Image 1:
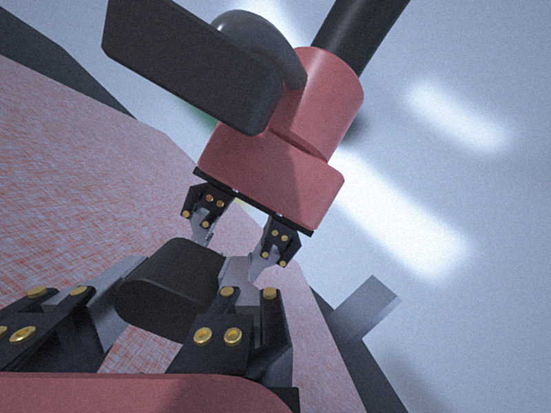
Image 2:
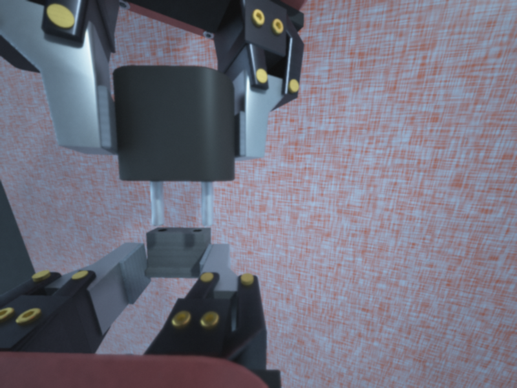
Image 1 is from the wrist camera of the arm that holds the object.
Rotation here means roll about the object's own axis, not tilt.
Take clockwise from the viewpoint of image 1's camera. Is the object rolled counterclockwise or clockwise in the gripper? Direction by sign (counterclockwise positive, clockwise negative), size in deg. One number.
-29
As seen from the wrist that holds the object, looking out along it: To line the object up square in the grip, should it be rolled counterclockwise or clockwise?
counterclockwise
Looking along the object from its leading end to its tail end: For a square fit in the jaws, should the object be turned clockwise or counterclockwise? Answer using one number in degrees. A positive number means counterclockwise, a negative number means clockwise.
-29
